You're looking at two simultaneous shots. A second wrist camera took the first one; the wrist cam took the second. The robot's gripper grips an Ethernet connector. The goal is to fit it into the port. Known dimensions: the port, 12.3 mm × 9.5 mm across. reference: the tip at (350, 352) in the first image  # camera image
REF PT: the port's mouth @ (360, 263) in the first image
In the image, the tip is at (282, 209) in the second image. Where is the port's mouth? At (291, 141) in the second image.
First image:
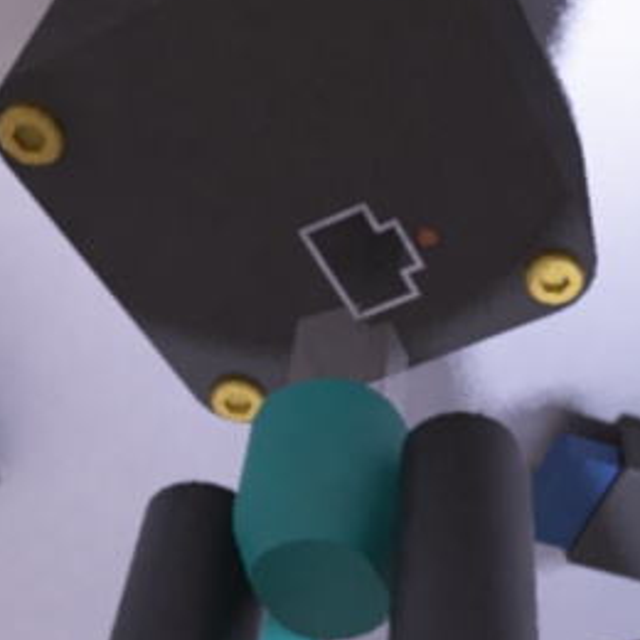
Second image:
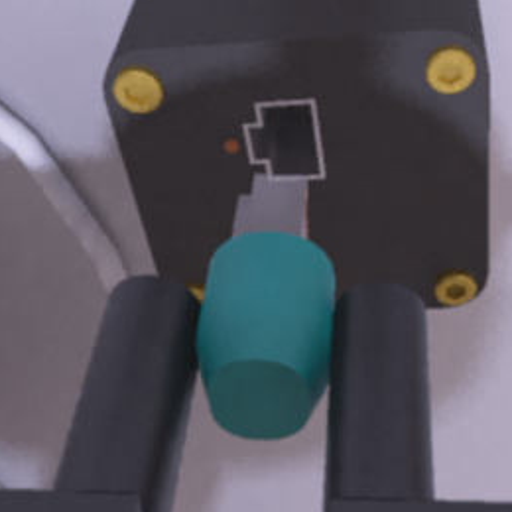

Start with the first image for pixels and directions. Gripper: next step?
Twist the Ethernet connector 6 degrees anticlockwise, as seen from its back end. Then push it straight in.
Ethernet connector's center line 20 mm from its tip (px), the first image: (334, 484)
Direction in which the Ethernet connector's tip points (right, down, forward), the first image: [0.01, -0.69, 0.73]
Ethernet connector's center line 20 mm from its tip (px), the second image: (269, 315)
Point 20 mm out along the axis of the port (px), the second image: (280, 229)
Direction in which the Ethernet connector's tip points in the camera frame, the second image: [0.01, -0.69, 0.73]
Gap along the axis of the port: 16 mm
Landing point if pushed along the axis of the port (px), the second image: (290, 139)
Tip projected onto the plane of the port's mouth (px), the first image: (361, 265)
